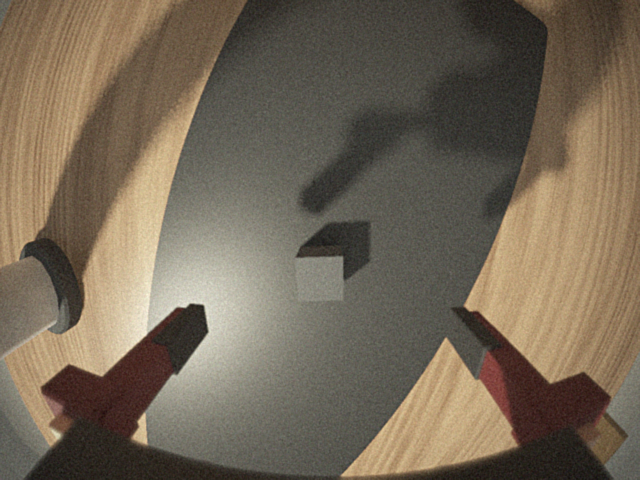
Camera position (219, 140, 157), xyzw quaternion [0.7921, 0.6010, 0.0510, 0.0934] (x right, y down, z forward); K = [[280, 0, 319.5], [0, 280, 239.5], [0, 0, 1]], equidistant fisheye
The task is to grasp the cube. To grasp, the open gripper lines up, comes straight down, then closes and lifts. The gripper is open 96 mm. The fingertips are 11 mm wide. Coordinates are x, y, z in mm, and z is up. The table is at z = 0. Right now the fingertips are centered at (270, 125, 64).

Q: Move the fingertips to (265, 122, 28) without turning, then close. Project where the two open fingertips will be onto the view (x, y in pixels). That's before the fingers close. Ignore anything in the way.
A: (225, 279) and (413, 282)

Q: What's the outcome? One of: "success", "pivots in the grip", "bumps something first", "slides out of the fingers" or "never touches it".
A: never touches it
